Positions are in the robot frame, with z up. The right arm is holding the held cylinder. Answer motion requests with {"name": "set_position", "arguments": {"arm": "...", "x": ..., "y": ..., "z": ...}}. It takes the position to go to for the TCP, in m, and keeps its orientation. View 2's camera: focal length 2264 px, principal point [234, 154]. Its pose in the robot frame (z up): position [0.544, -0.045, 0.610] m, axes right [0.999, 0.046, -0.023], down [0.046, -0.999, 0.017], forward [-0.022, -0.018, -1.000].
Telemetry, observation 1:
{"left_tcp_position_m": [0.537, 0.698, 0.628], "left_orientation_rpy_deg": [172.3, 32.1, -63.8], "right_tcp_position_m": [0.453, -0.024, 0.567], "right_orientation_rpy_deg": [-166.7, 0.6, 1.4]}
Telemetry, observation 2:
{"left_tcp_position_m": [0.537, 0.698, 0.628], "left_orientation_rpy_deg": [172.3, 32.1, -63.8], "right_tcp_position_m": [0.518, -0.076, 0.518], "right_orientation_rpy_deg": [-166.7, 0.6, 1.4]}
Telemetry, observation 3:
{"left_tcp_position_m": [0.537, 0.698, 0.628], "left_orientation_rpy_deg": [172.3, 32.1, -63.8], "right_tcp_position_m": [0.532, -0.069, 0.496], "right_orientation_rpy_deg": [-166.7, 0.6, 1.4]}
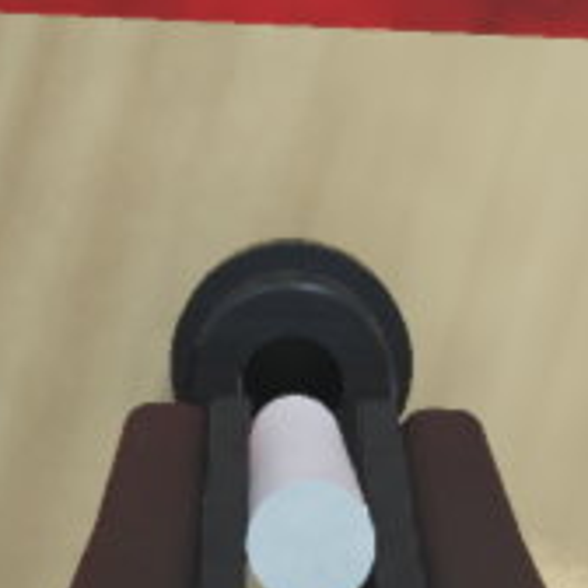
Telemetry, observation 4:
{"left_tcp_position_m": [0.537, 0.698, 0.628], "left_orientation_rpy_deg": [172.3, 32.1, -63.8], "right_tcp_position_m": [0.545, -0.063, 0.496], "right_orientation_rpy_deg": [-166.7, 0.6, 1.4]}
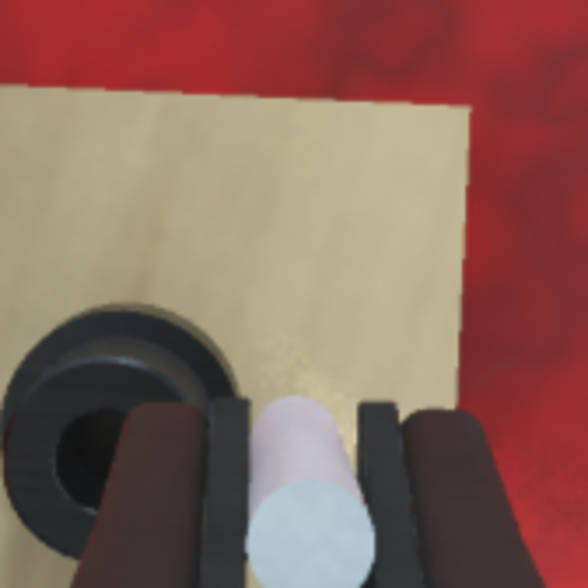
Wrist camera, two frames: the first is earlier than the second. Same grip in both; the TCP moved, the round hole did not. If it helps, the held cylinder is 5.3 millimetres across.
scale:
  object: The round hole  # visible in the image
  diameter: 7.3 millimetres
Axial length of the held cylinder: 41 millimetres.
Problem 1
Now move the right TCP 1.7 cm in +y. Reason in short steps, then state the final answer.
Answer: Now at [0.545, -0.063, 0.496]
Move by [0.000, 0.017, 0.000]
x: 0.545 + 0.000 = 0.545
y: -0.063 + 0.017 = -0.046
z: 0.496 + 0.000 = 0.496
Answer: {"name": "set_position", "arguments": {"arm": "right", "x": 0.545, "y": -0.046, "z": 0.496}}
